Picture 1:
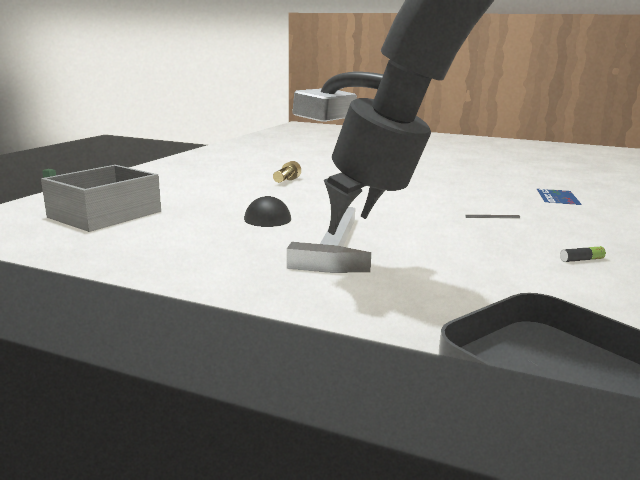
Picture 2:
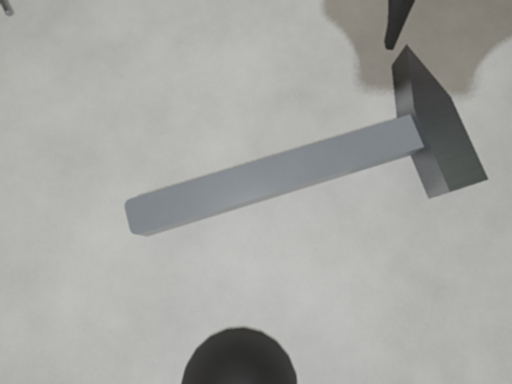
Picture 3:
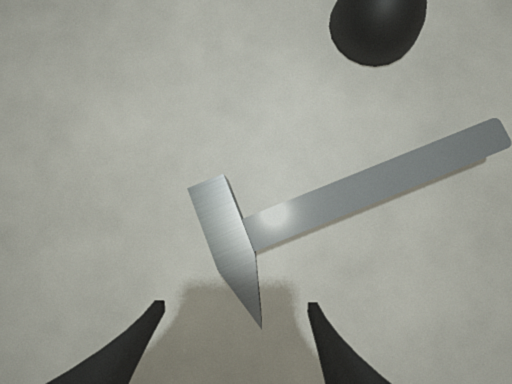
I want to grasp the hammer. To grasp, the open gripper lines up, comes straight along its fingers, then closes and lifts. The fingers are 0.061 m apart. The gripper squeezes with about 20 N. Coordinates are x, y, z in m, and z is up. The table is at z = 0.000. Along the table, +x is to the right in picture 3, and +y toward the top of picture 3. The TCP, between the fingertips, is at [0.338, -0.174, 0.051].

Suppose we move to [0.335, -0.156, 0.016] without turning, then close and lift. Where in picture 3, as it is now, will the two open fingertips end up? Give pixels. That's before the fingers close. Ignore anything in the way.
[186, 250] and [289, 251]

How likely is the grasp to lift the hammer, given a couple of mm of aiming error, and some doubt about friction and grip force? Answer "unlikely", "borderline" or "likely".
likely
